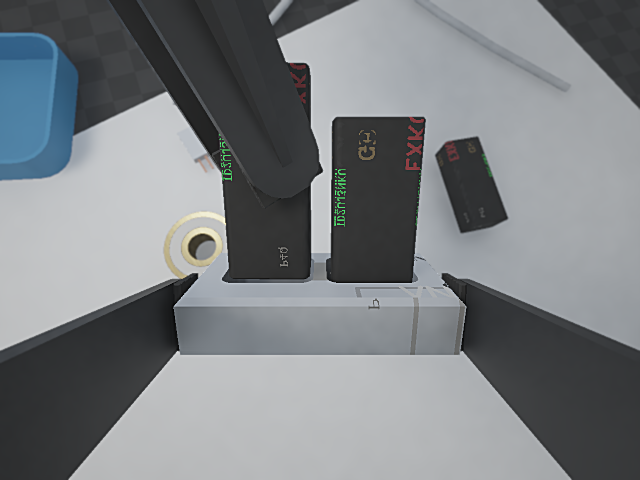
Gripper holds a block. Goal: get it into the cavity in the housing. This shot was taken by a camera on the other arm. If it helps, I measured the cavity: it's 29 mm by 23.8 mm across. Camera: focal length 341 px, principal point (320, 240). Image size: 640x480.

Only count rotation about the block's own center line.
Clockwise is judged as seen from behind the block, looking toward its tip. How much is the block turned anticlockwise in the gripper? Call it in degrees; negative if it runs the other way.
-28

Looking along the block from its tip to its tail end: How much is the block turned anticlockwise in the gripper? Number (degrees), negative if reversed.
28
